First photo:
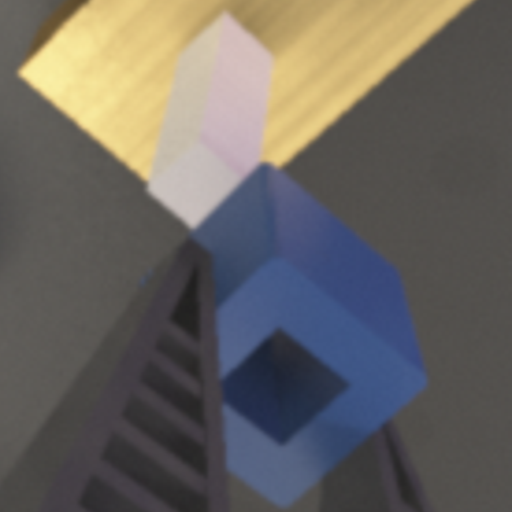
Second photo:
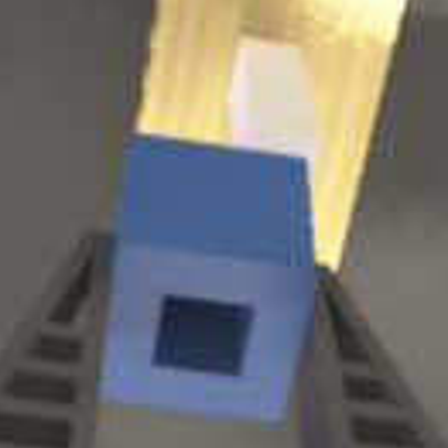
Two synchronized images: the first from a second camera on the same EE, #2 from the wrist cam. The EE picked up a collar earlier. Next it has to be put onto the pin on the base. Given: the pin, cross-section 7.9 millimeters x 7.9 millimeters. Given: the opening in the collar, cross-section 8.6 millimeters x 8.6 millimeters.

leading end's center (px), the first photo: (269, 280)
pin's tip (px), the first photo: (201, 189)
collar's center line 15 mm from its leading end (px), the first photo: (277, 358)
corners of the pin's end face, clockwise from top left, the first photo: (146, 189), (198, 140), (256, 190), (203, 236)
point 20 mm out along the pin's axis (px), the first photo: (180, 299)
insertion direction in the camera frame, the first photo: [0.06, -0.60, 0.80]
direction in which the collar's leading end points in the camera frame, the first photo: [-0.05, -0.52, 0.86]
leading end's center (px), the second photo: (206, 217)
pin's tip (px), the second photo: (278, 165)
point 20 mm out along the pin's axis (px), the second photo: (291, 245)
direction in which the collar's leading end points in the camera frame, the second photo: [0.02, -0.60, 0.80]
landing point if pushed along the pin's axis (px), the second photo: (204, 176)
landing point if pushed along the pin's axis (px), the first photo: (275, 222)
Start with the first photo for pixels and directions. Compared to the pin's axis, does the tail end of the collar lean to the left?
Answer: no
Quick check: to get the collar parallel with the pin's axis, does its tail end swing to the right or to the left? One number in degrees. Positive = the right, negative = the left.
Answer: -5
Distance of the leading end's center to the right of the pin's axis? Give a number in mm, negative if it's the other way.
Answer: 8
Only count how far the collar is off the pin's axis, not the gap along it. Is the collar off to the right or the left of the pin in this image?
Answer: The right
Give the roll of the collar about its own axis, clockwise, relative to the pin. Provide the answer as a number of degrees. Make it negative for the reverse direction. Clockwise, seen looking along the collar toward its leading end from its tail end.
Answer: -1
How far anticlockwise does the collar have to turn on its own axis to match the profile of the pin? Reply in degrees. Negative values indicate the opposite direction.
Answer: -1
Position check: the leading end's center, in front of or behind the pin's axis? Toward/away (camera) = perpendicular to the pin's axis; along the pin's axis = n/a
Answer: behind
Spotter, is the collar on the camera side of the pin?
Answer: No
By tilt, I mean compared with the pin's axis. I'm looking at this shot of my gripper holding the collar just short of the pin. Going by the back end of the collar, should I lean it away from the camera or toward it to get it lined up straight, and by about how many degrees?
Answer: Away from the camera, 7°
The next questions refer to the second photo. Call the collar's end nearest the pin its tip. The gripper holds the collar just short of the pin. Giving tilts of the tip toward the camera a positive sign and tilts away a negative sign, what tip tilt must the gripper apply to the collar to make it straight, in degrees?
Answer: -8°
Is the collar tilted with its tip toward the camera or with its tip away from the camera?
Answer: It's tilted 8° with its tip toward the camera.
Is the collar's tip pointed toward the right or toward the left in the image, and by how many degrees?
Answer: Toward the right, 2°
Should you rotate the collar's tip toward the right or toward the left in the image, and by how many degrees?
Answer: Toward the left, 2°
